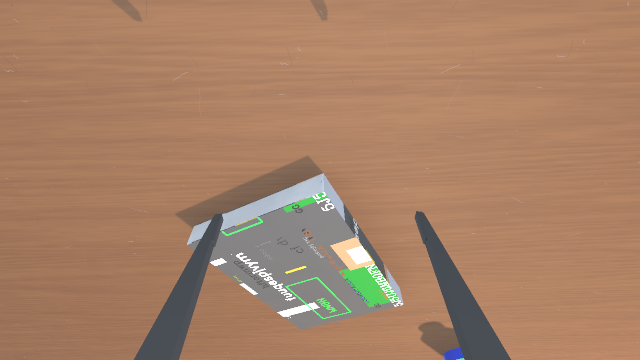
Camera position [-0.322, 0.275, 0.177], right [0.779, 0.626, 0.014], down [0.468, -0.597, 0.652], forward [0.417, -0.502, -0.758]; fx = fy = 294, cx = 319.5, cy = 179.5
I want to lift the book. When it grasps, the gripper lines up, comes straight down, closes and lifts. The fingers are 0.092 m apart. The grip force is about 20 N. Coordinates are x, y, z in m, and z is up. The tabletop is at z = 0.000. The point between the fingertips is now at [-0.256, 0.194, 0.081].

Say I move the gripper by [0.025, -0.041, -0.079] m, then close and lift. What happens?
It slips out as the fingers close.

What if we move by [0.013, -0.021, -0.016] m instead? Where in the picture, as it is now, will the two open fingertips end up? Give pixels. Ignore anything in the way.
[233, 224] and [393, 222]

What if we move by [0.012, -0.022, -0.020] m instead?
[231, 219] and [389, 217]
